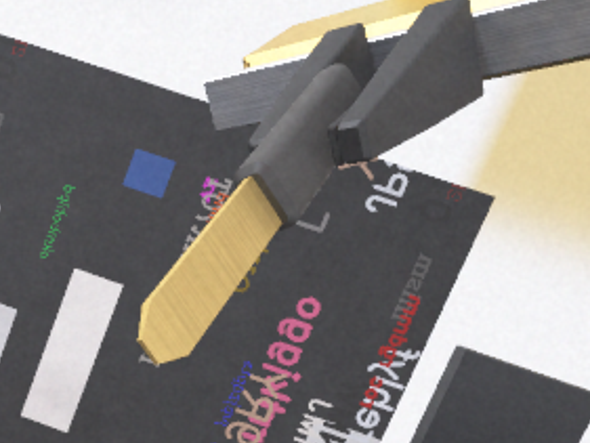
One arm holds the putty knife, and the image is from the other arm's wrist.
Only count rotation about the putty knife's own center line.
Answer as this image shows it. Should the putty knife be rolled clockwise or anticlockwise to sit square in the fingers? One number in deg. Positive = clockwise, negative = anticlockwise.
17
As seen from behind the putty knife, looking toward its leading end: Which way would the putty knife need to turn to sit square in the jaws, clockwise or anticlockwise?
Anticlockwise
